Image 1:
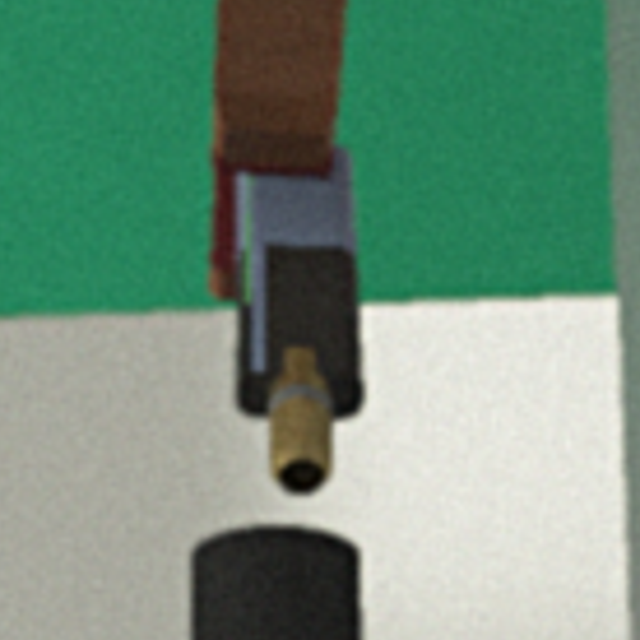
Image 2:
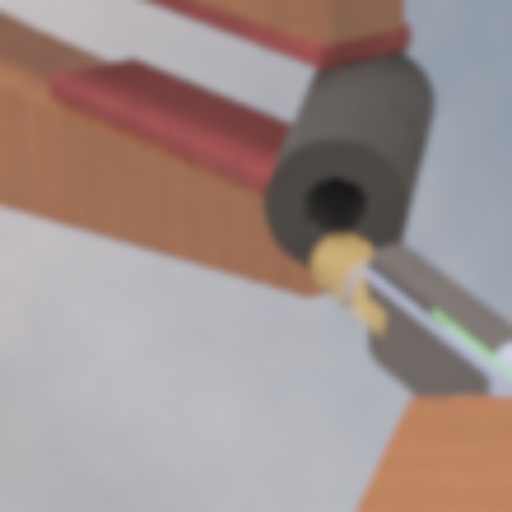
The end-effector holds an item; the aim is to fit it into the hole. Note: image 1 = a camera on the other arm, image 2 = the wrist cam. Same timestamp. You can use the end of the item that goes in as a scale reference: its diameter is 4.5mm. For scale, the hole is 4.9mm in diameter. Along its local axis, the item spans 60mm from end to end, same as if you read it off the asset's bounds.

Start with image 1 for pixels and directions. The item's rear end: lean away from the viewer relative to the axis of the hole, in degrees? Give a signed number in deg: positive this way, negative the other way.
32

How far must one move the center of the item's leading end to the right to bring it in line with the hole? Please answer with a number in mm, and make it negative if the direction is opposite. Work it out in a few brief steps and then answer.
Tip at [301, 477], hole at [276, 556]
Gap along the axis ≈ 5.8 mm
Pushed straight in, it lands at [302, 558]
Its miss has a component of 26.3 px to the right
Scale that way ≈ 15.29 px/mm
Offset = 26.3 / 15.29 = 1.7 mm
=> -1.7

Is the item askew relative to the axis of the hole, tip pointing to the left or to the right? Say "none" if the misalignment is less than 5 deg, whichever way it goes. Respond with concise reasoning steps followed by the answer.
Tip at [301, 477]
30 mm back along its center line: [297, 257]
If it were straight, that would be at [296, 95]
The difference has a component of 0.0 px to the left
At about 13.4 px/mm, that's 0.0 / 13.4 = 0.0 mm
Its rear end leans asin(0.0 / 30) = 0° that way
=> none

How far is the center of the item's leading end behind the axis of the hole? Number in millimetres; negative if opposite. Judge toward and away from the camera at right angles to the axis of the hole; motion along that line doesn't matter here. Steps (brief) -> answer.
Image 1: tip at [301, 477], hole at [276, 556]
Image 2: tip at [332, 257], hole at [336, 207]
Let g be the gap along the axis, d the offset away from image 1's camera, and s the offset to the right in image 1
s ≈ 1.7 mm
In image 1 it looks 5.2 mm out along the axis: 0.93 g - 0.37 d = 5.2
In image 2 it looks 0.9 mm across the axis (right is positive): 0.96 d + 0.29 s = 0.9
Solving: g = 5.8 mm, d = 0.4 mm
=> 0.4
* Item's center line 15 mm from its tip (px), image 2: [424, 330]
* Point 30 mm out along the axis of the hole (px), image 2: [280, 378]
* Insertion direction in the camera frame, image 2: [-0.07, -0.27, 0.96]
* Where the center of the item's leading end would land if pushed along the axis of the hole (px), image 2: [341, 228]
